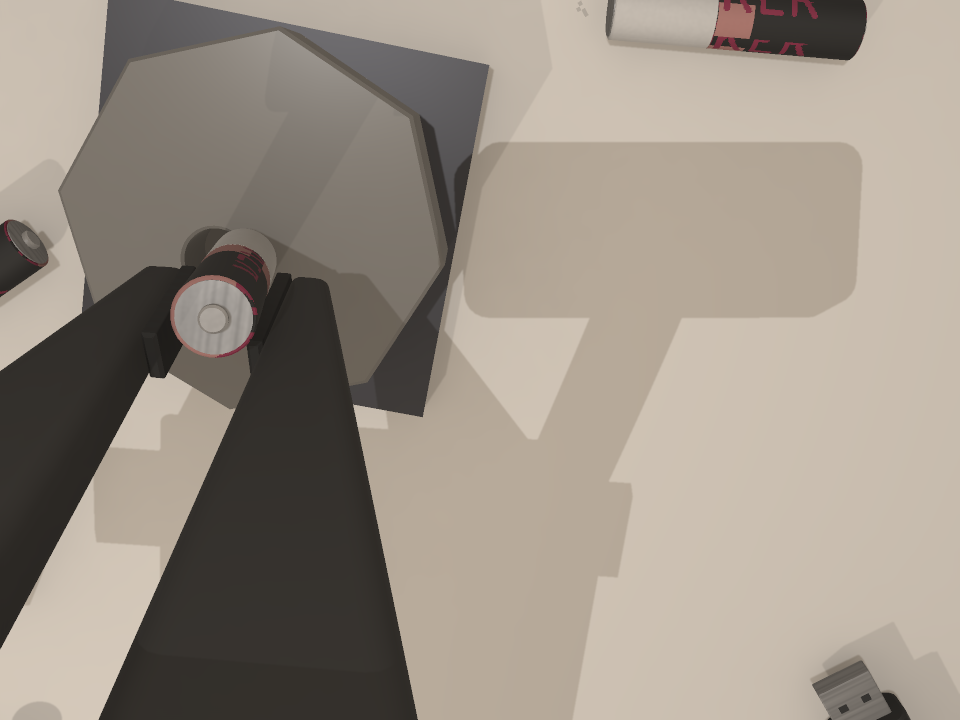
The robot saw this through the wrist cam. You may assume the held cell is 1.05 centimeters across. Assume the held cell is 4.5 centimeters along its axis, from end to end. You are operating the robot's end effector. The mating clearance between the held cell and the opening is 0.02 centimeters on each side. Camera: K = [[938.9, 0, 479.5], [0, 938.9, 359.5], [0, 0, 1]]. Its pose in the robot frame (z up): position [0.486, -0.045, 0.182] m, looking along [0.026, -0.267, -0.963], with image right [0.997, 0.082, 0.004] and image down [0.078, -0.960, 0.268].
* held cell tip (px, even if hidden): [244, 259]
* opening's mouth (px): [216, 261]
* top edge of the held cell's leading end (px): [242, 229]
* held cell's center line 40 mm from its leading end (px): [217, 310]
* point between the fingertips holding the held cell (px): [239, 289]
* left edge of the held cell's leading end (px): [214, 260]
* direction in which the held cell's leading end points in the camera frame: [-0.15, -0.27, 0.95]
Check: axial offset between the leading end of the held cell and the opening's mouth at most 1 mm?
yes
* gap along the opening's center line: 1 mm
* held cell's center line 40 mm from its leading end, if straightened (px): [170, 311]
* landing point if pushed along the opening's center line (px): [246, 258]
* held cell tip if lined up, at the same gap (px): [214, 261]
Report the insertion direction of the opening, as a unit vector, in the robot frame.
[0.00, 0.00, -1.00]
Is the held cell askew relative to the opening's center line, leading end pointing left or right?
left
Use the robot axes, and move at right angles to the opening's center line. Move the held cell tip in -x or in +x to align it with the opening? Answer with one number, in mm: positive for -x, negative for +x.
5
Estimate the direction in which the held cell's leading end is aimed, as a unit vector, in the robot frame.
[-0.15, -0.01, -0.99]
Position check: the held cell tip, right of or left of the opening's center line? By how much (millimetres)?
right, 5 mm
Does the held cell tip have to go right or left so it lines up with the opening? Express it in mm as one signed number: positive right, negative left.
-5
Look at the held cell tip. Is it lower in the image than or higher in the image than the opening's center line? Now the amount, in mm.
0 mm
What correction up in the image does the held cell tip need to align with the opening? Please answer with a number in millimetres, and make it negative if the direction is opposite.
0
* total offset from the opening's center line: 5 mm
